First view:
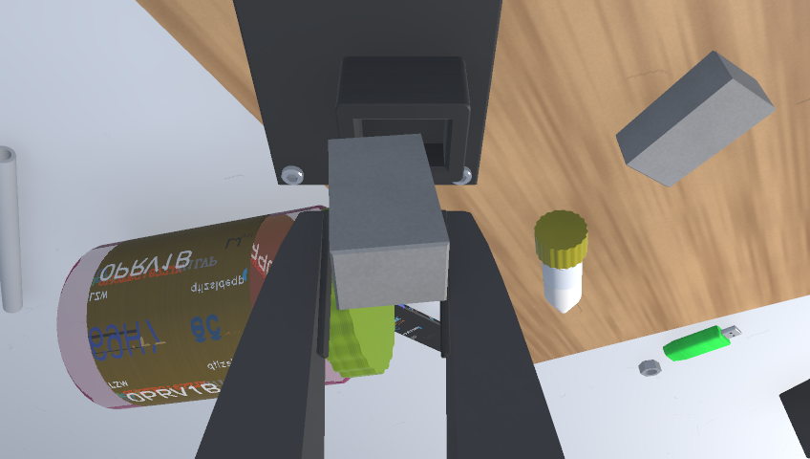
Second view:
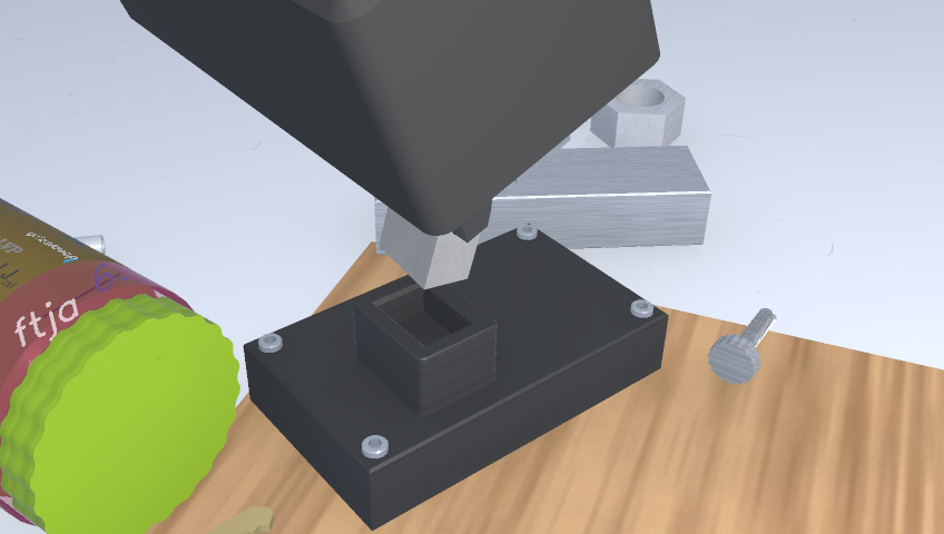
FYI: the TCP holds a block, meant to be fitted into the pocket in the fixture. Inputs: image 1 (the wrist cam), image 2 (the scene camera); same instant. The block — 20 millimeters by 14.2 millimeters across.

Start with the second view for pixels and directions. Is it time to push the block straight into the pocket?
Not yet. Tilt the block's rear end 13° to the left, pivoting on its tip. Shift the block 7.2 mm toward the viewer. Then push it straight in.
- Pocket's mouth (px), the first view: (403, 146)
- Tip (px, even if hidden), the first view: (376, 163)
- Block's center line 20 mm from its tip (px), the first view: (383, 217)
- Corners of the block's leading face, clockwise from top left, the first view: (330, 140), (418, 134), (417, 184), (336, 190)
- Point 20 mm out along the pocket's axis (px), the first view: (402, 208)
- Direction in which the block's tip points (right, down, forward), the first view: [-0.11, -0.63, 0.77]
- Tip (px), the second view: (422, 263)
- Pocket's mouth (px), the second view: (424, 311)
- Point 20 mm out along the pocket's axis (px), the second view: (423, 247)
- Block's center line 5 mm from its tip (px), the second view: (426, 247)
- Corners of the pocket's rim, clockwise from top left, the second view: (376, 302), (423, 282), (472, 320), (424, 343)
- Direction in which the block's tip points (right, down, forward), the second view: [-0.24, 0.82, 0.53]
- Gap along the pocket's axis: 9.9 mm
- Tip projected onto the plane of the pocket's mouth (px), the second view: (422, 295)
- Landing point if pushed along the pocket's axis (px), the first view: (377, 133)
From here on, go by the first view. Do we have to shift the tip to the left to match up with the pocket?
No
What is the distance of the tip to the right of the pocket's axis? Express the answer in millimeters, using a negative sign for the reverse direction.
-6.2
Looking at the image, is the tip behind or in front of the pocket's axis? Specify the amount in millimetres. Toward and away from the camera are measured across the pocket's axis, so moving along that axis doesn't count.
3.8 mm in front
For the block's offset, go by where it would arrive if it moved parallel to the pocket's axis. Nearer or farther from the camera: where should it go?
farther
